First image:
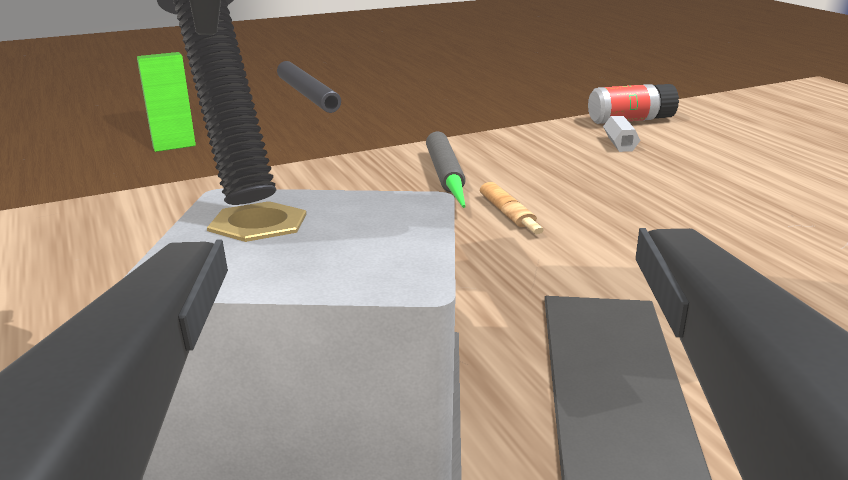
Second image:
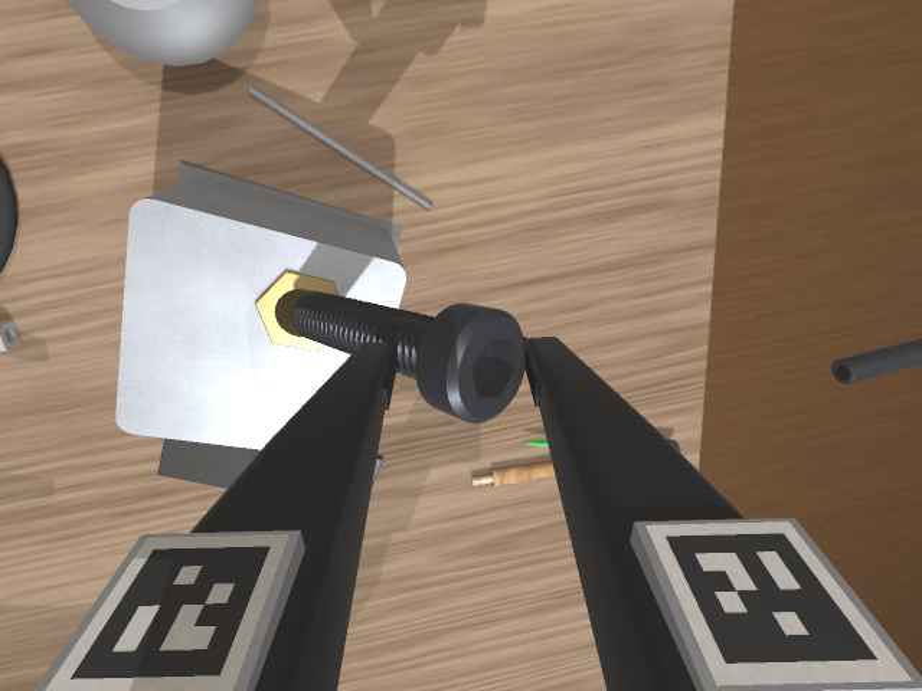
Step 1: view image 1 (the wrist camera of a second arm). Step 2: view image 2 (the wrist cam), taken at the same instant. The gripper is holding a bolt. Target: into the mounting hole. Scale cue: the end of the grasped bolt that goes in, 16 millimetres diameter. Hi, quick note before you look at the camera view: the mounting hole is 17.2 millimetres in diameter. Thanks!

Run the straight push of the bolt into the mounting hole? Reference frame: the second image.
No. Swing the bolt's rear end 28.6° left and 18.6° away from the camera, pivoting on its tip. Move the bolt 4 mm left and 2 mm away from the camera. Then guide it straight in.
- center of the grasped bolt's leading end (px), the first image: [251, 197]
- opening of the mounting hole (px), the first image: [257, 217]
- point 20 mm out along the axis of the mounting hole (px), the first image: [252, 151]
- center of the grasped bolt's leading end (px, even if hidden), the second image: [314, 315]
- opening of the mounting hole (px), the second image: [302, 313]
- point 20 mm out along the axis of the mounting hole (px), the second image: [297, 338]
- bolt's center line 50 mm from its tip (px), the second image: [413, 344]
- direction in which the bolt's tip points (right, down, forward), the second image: [-0.70, -0.19, 0.69]
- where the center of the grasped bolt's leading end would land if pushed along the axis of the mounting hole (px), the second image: [315, 309]
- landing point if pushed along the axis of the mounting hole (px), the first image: [252, 213]
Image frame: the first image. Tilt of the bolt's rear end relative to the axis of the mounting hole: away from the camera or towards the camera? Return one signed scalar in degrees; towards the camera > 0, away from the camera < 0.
-32.6
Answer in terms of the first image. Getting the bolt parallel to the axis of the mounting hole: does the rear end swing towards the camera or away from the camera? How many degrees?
towards, 32.6°
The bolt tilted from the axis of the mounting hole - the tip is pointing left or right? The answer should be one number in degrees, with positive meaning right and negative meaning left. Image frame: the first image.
+9.1
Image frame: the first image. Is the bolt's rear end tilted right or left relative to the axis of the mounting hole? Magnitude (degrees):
left, 9.1°
